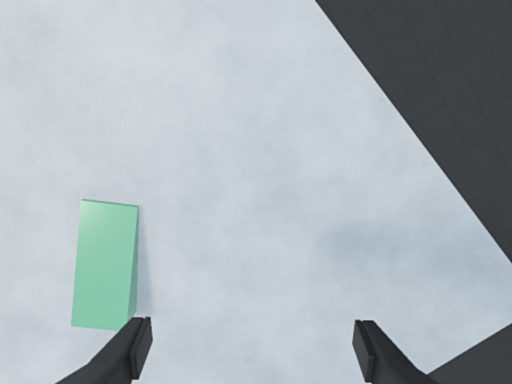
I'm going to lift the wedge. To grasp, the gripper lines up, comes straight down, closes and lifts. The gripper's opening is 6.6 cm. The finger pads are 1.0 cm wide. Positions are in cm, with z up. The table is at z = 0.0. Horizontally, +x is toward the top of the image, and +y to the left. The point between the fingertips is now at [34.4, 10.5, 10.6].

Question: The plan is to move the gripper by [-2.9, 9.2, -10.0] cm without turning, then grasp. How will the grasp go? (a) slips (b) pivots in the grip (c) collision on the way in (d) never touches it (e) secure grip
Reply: e

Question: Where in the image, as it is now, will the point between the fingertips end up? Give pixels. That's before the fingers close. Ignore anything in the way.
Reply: [104, 255]

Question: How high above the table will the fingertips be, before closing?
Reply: 0.5 cm

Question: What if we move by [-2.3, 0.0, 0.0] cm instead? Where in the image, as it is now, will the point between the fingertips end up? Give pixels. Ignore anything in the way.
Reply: [252, 382]

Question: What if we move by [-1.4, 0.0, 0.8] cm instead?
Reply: [252, 381]
